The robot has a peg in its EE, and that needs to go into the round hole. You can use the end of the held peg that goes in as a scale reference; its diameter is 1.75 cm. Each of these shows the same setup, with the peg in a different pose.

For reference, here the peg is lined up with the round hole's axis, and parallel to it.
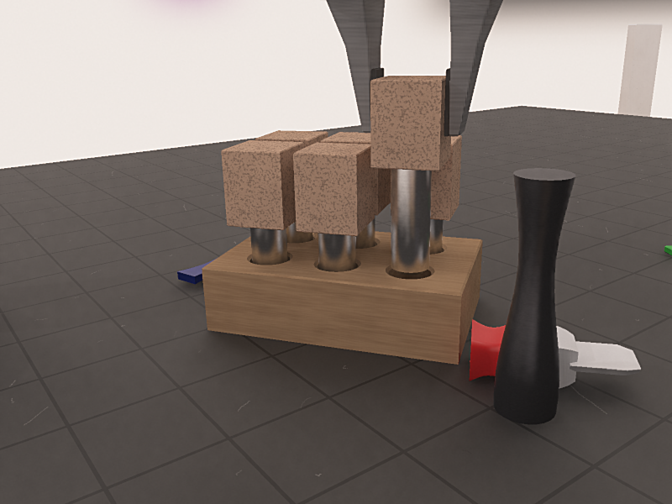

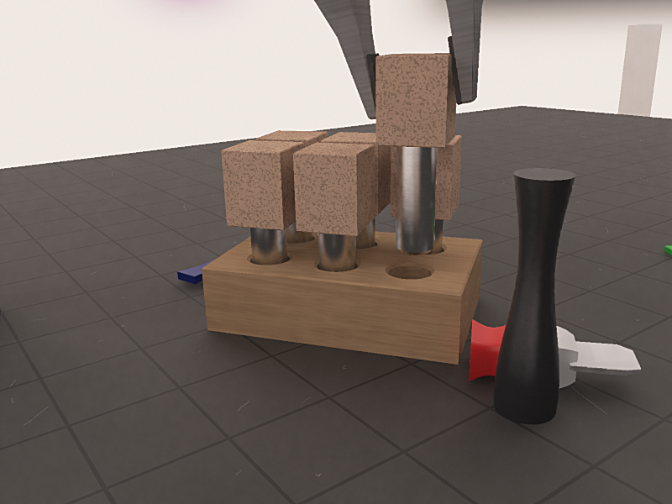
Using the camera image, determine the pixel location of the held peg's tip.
(414, 250)

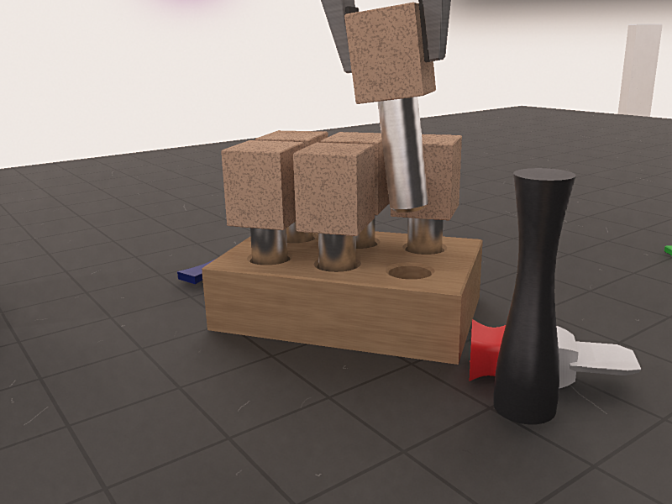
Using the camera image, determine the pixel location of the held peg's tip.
(409, 208)

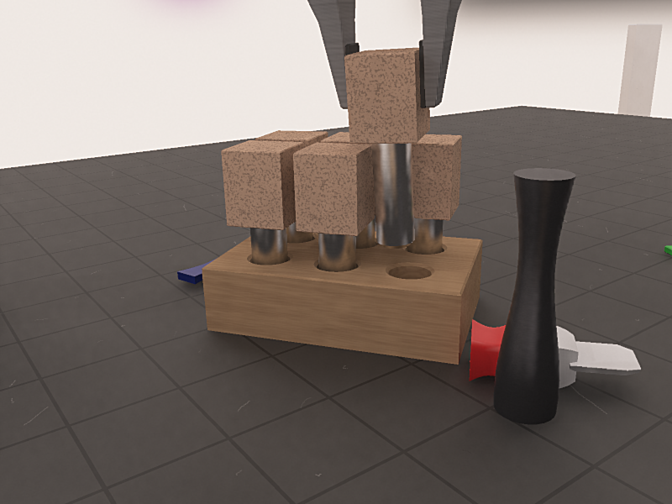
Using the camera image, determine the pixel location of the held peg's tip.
(395, 243)

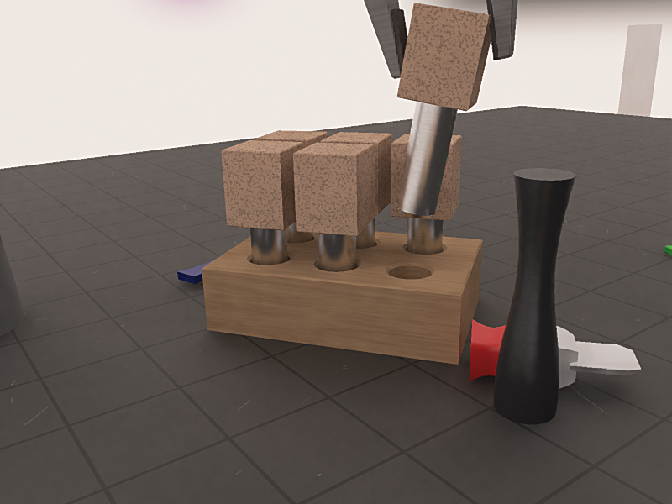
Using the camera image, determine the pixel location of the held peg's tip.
(414, 213)
